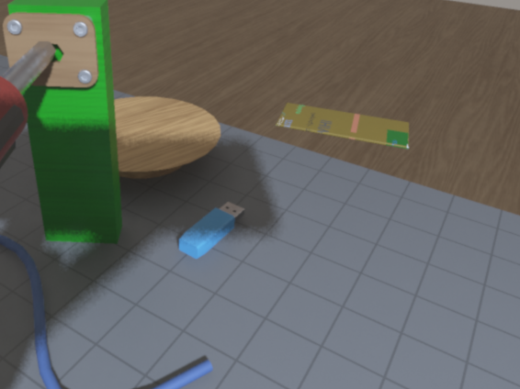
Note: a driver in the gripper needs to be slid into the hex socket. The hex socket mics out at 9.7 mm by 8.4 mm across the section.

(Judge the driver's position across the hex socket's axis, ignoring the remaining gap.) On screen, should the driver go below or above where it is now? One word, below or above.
below
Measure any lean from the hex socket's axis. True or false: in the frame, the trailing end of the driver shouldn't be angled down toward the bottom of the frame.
False
